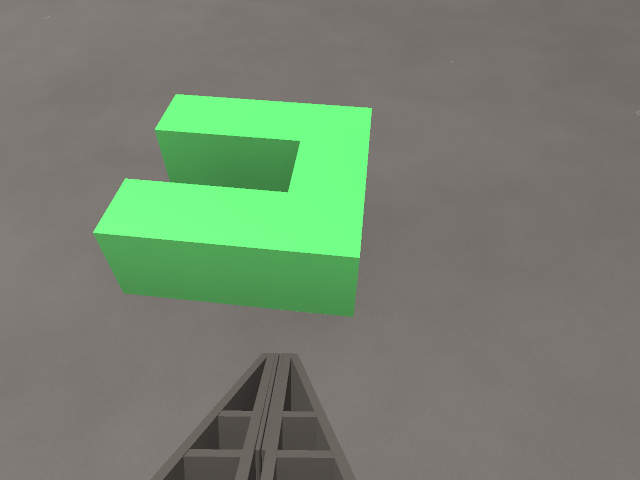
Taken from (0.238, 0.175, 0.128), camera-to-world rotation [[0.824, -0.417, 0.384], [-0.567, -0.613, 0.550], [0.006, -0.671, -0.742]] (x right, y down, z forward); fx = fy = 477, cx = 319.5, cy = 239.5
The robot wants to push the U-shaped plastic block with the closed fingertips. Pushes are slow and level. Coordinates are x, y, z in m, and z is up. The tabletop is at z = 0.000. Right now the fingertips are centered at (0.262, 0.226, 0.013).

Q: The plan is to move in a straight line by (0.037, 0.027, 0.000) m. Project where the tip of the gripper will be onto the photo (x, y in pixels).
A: (335, 251)

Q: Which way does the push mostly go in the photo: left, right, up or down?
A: up

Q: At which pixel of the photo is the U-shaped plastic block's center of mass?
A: (266, 195)

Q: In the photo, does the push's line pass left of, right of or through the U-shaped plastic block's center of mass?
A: Right of it

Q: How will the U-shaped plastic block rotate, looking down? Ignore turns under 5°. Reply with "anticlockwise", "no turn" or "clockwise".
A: anticlockwise
